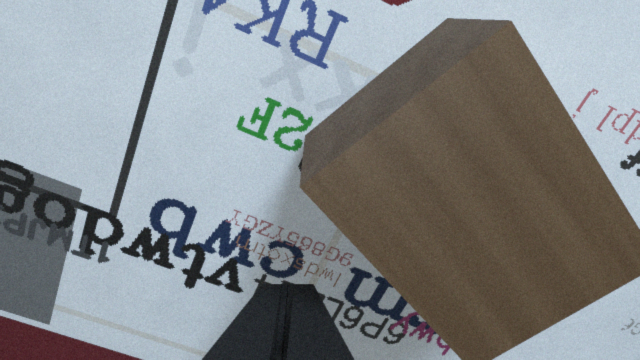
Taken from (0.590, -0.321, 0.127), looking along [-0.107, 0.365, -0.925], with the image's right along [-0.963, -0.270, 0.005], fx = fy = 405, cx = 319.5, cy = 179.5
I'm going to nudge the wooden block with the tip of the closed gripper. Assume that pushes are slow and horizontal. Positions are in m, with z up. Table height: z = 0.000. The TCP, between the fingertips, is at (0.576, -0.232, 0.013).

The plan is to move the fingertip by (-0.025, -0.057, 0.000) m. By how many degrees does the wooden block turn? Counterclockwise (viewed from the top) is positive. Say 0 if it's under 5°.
-18

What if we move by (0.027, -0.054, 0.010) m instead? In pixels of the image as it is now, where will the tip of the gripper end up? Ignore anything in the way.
(236, 138)

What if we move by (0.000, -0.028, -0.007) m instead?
(310, 214)

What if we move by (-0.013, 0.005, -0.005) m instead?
(321, 303)

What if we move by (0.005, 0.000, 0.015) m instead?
(268, 322)
